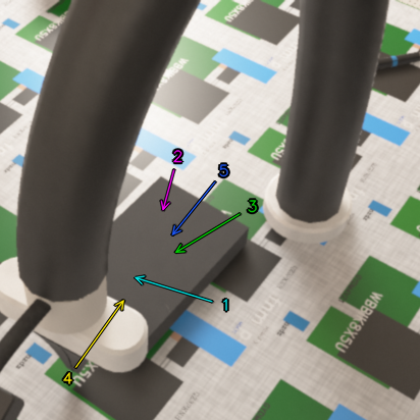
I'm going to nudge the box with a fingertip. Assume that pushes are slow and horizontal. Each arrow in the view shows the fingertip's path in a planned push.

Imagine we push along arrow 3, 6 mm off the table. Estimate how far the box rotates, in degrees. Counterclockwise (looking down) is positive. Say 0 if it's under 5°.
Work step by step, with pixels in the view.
The push goes from [239, 213] to [176, 252].
In the view, it goes mostly left.
The center of mass is at [150, 263].
The push's line passes through the center of mass.
Pushing left, through the center of mass, slides it with almost no turn.
Answer: 0
